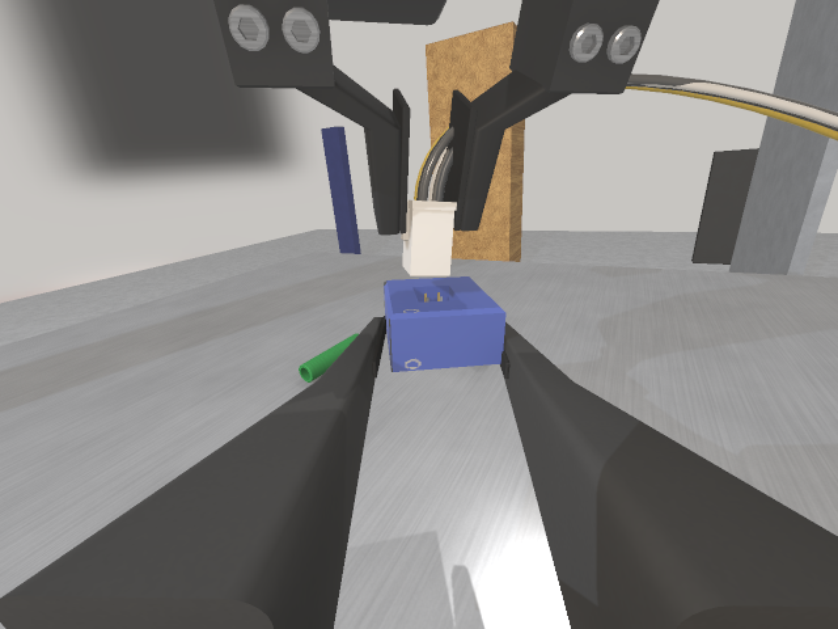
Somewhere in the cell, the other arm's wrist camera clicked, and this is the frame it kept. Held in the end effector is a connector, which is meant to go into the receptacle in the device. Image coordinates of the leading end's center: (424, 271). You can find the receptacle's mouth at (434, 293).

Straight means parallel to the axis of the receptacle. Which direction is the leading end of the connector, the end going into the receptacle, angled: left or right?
left
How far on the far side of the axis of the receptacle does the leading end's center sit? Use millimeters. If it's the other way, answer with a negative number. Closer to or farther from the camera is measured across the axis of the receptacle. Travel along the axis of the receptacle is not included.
0
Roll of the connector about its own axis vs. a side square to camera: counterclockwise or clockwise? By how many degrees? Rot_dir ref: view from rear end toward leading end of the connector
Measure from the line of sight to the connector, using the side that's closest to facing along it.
12° counterclockwise
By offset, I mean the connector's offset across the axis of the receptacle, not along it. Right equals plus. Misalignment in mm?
-3 mm
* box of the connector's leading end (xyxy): [402, 267, 449, 277]
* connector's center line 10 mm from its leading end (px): (426, 236)
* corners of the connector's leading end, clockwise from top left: (402, 267), (437, 267), (449, 277), (410, 276)
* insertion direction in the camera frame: [0.01, 0.94, 0.35]
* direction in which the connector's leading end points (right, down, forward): [-0.04, 0.95, 0.30]
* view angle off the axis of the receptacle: 73°
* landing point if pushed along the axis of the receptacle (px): (425, 293)
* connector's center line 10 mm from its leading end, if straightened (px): (424, 236)
